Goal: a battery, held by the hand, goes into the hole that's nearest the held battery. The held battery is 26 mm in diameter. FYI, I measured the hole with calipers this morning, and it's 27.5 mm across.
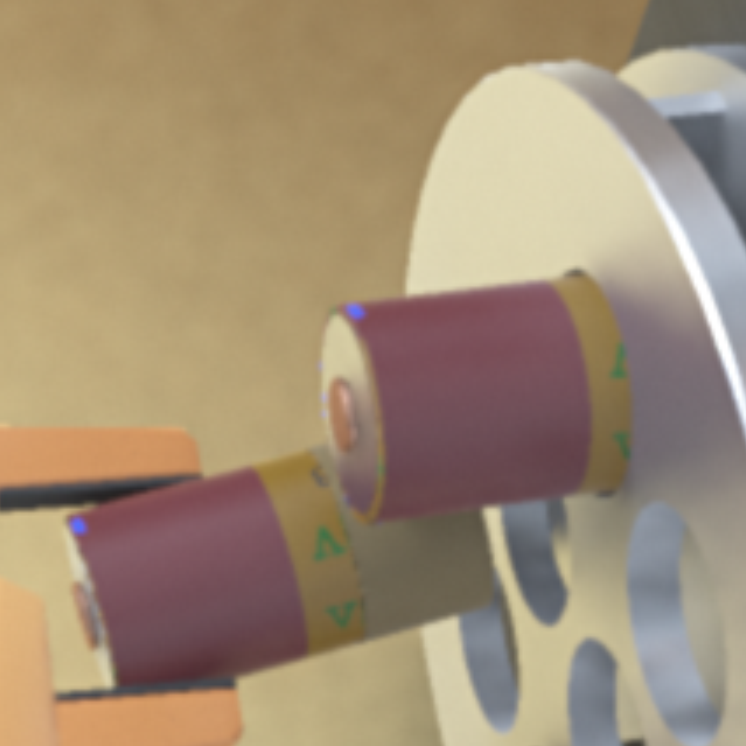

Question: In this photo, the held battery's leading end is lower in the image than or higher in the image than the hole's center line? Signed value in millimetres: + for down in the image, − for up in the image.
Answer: -2.8
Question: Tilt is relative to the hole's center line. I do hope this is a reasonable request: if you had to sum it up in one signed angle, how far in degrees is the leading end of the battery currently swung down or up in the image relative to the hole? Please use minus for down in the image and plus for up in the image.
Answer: +8°
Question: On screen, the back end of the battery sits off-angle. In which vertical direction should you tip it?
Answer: Up
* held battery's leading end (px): [459, 510]
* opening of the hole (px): [533, 521]
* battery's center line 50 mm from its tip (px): [89, 614]
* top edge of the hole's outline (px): [517, 417]
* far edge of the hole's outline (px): [501, 525]
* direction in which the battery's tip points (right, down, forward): [0.96, -0.26, 0.12]
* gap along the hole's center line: 9.5 mm
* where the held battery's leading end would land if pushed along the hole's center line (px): [529, 500]
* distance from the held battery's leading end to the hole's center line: 2.8 mm
